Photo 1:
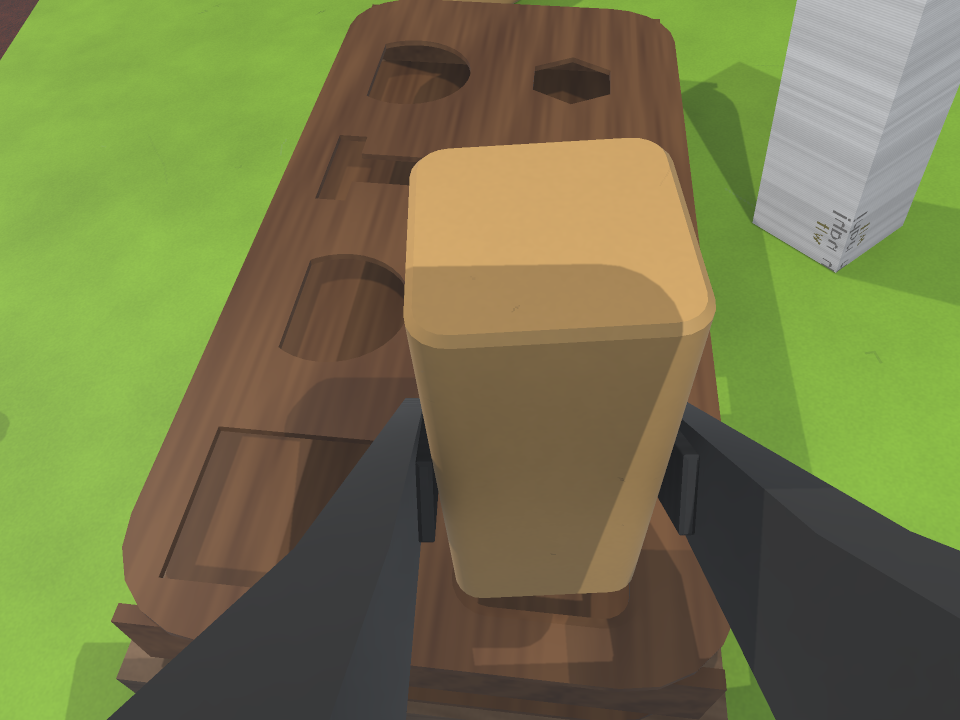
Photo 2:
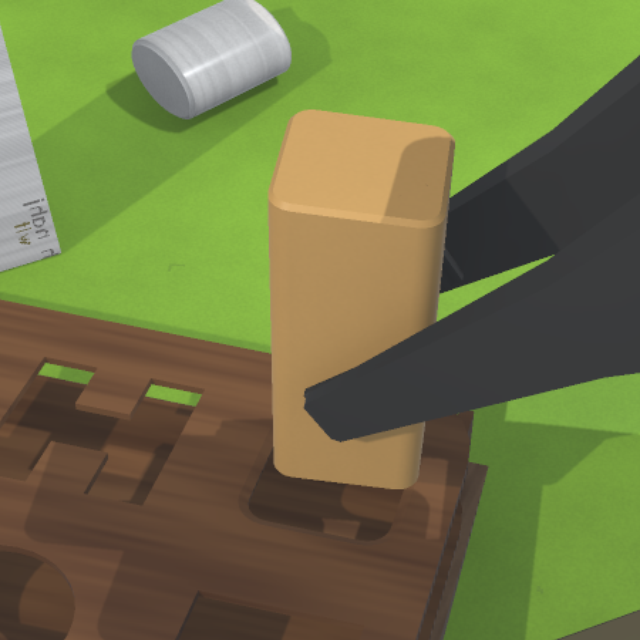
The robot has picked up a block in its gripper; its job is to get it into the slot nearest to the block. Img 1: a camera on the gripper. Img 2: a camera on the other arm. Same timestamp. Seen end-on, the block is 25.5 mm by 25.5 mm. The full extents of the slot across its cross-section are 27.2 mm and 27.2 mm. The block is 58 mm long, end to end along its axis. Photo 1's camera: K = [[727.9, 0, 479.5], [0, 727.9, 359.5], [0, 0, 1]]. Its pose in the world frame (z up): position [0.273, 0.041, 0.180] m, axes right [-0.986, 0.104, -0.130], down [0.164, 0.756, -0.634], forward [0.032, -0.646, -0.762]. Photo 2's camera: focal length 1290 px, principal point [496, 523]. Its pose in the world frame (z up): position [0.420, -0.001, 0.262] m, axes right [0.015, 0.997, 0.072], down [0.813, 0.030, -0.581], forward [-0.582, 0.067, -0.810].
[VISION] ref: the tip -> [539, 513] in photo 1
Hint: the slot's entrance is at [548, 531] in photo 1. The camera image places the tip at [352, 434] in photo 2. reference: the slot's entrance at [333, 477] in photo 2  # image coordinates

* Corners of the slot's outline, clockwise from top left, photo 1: [478, 456], [627, 469], [631, 620], [459, 601]
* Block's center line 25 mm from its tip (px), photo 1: [542, 424]
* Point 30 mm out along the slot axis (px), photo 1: [565, 435]
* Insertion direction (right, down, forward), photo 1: [0.00, 0.63, 0.78]
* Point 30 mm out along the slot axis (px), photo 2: [333, 355]
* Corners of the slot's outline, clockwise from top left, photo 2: [285, 416], [418, 443], [385, 542], [241, 512]
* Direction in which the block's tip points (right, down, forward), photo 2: [-0.12, 0.64, 0.76]
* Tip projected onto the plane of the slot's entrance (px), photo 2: [351, 490]
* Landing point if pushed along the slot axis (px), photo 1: [533, 553]

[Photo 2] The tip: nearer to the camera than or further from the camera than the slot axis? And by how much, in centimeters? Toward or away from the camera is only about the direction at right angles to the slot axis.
0.34 cm nearer

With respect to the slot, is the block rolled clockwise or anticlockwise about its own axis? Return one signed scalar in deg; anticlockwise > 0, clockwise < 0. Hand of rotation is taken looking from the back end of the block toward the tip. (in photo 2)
8

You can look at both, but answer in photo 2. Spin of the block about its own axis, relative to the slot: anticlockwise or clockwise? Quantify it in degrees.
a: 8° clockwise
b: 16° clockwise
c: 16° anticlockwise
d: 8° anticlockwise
d

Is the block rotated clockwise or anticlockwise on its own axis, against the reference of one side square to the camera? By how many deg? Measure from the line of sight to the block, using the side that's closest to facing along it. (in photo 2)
5° clockwise

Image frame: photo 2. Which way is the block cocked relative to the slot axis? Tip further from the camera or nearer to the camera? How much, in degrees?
3° further

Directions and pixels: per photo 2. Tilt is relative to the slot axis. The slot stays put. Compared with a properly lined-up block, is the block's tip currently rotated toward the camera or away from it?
The tip is rotated 3° away from the camera.

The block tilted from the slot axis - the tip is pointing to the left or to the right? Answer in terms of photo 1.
Right

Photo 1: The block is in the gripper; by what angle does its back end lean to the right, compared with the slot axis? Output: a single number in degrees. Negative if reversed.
-3
